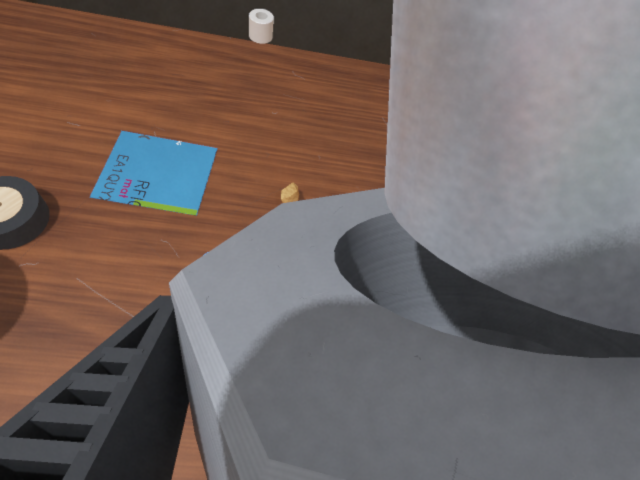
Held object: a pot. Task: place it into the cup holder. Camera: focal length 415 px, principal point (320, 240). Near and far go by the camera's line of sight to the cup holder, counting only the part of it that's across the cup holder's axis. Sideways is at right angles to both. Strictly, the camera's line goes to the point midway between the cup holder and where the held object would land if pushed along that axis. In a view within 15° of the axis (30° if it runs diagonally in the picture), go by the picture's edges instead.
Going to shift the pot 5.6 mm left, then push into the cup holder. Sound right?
No. Swing the pot's tail end 11 deg left and 7 deg farther from the camera, pivoting on its tip. Then make that move, and slide it straight in.
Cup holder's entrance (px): (504, 252)
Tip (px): (556, 214)
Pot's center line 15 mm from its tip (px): (608, 97)
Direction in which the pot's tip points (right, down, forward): [-0.09, 0.85, 0.52]
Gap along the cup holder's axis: 6.7 mm
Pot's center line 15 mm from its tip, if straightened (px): (578, 93)
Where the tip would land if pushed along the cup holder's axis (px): (548, 261)
